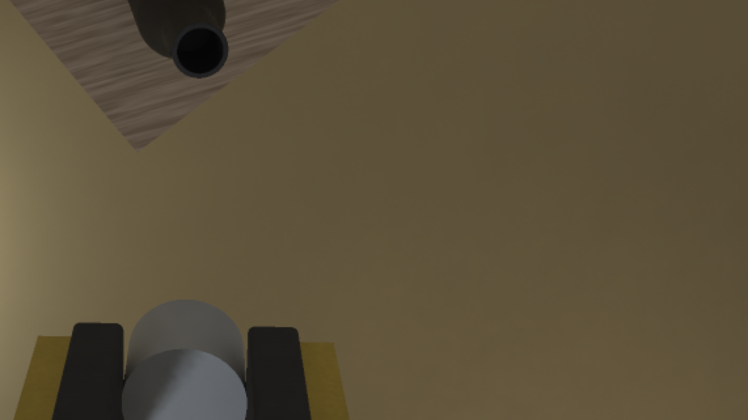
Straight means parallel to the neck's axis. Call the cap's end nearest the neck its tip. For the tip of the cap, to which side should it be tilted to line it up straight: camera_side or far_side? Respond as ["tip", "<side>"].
["tip", "camera_side"]

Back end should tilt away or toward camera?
away

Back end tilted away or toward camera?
toward

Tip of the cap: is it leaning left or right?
Right.

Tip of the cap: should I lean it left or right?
Left.

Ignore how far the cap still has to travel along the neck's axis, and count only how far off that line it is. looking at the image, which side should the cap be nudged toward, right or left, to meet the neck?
right

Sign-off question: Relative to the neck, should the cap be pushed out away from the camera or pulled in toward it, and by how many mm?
In toward the camera, 21 mm

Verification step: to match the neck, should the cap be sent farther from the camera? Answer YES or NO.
NO

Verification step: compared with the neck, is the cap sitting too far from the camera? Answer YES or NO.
YES
